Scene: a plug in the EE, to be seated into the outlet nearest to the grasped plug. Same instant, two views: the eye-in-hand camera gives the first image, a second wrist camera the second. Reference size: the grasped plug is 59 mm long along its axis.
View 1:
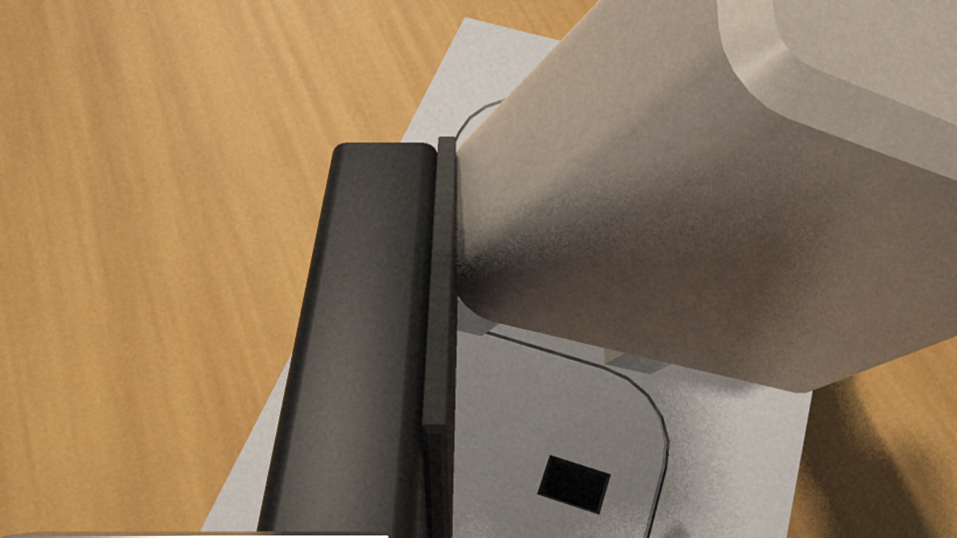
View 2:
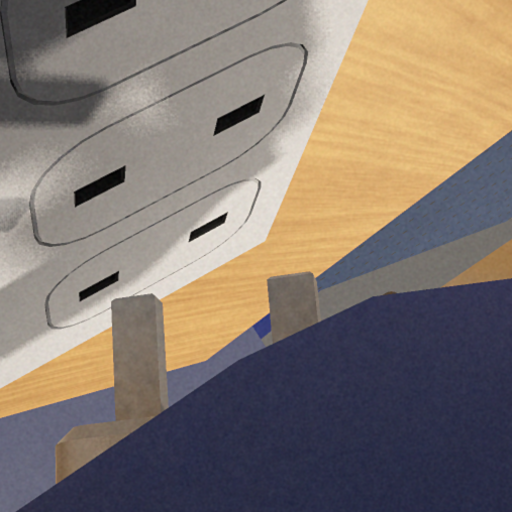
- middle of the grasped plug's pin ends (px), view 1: [542, 335]
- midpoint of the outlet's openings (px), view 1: [487, 456]
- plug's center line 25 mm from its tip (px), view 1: [679, 249]
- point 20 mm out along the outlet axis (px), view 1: [492, 377]
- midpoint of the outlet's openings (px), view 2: [170, 150]
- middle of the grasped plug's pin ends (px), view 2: [213, 288]
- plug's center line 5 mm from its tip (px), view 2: [215, 322]
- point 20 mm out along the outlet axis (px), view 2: [249, 270]
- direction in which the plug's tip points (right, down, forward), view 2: [-0.08, -0.94, 0.34]
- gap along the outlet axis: 18 mm
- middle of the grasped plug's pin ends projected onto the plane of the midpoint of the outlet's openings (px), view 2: [147, 184]
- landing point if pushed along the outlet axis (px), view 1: [533, 408]
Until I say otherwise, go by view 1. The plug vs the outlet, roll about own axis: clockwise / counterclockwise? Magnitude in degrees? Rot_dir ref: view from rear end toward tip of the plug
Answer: 19 degrees counterclockwise
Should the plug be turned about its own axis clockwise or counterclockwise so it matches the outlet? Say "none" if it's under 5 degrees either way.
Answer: clockwise
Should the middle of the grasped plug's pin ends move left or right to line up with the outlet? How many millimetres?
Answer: 5 mm left
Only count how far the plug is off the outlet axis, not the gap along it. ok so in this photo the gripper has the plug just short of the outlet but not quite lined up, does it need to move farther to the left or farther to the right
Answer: farther to the left
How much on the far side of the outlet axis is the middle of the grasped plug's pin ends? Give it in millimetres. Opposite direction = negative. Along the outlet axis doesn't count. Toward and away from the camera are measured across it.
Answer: 7
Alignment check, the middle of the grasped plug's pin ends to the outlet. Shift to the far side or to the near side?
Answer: near side
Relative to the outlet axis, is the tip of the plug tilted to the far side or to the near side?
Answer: far side
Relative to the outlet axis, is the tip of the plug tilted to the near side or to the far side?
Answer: far side
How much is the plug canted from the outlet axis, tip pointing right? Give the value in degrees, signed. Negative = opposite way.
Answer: -27
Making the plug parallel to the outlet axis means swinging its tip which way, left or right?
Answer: right
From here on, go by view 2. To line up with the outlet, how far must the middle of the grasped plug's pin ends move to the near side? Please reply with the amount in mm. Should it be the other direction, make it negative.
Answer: 7
